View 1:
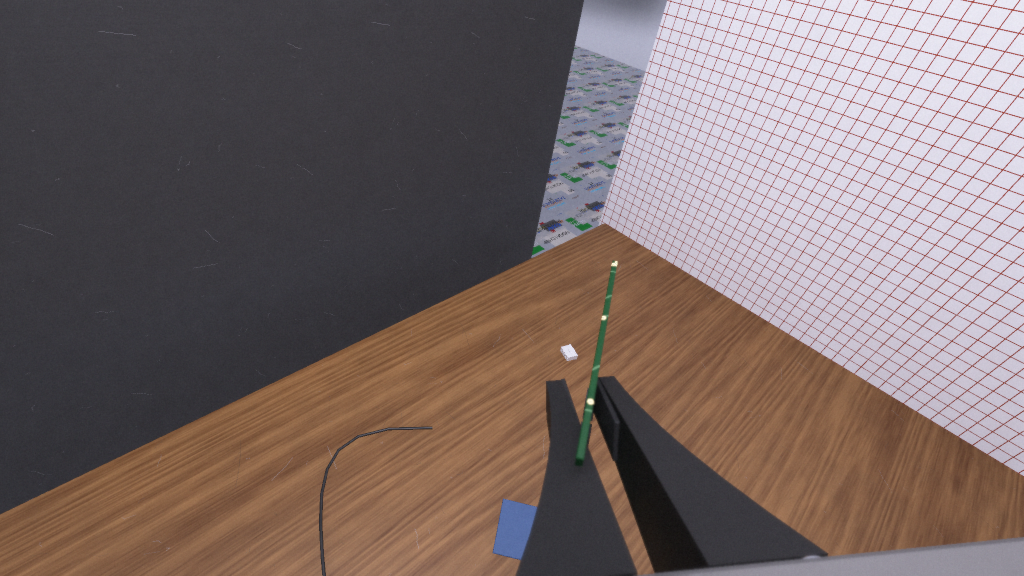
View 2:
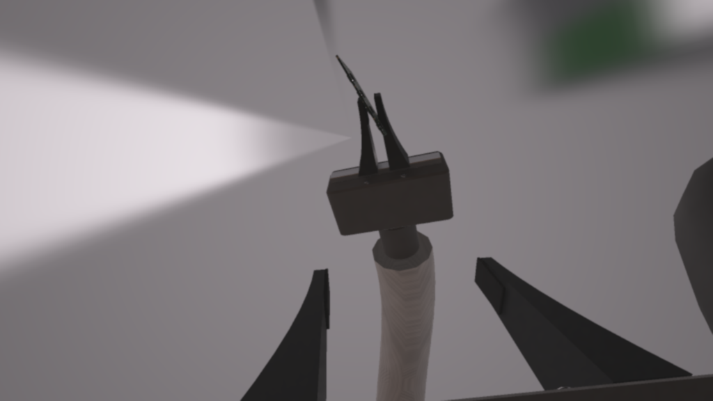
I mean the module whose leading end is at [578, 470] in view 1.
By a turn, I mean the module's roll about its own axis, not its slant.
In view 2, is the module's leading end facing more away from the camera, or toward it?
toward
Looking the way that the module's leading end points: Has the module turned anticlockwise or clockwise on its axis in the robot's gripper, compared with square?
clockwise
